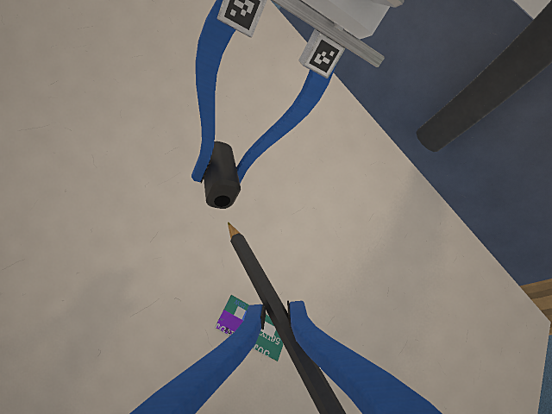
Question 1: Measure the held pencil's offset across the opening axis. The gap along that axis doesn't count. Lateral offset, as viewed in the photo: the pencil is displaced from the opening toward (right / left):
Right

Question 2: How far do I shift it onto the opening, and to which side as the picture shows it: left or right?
1.4 mm to the left

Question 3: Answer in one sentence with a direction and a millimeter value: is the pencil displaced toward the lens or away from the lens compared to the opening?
It is displaced 1.5 mm toward the lens.

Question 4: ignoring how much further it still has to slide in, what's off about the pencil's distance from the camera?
it's too close

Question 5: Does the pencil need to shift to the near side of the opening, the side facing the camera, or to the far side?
far

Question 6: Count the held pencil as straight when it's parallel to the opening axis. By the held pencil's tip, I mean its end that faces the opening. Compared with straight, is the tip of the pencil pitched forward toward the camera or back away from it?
The tip is pitched back away from the camera.

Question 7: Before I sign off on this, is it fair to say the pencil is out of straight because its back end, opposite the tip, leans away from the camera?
No

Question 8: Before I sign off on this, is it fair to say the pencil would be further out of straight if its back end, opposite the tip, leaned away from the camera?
No

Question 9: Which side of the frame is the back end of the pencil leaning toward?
Right

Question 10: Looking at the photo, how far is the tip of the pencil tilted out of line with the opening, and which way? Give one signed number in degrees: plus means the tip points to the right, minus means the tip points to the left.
-13.2°

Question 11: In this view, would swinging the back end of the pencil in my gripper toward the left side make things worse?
No
